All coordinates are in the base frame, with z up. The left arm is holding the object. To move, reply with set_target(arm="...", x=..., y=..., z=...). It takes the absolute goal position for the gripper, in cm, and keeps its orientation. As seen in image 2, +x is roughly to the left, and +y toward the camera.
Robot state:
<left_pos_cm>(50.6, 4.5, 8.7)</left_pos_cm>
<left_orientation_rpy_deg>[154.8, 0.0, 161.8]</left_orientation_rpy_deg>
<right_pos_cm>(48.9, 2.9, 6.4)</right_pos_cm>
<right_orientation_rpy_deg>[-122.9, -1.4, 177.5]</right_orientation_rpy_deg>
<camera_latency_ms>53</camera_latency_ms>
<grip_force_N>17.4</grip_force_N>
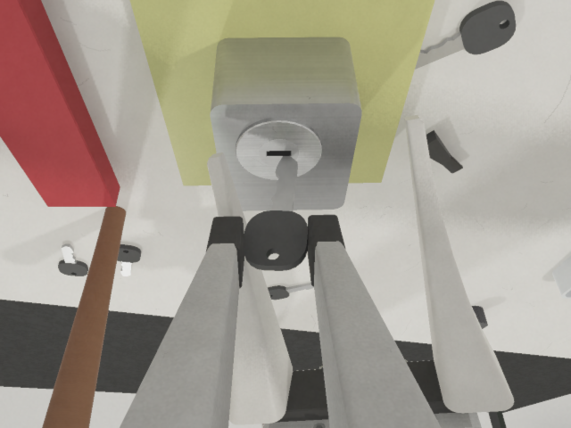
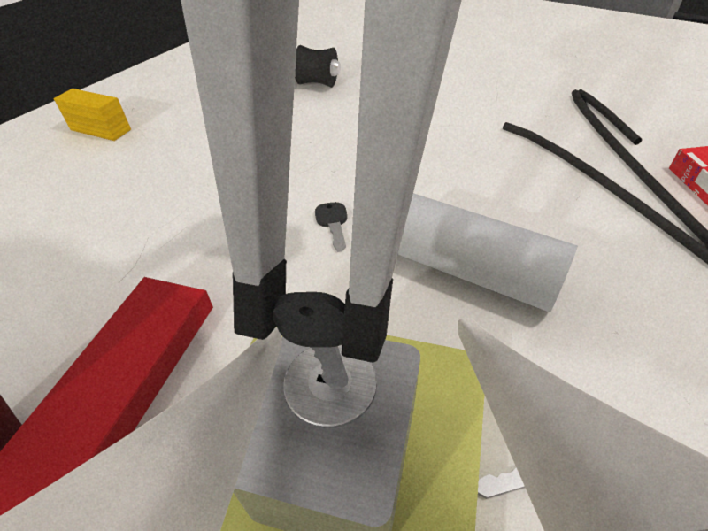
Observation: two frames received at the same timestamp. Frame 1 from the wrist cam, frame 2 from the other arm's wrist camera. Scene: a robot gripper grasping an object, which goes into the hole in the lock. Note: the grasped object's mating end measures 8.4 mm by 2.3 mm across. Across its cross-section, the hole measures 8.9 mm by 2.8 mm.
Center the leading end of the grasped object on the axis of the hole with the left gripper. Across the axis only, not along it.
set_target(arm="left", x=50.8, y=4.2, z=8.7)
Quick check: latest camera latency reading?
53 ms
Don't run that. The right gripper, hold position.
set_target(arm="right", x=48.9, y=2.9, z=6.4)
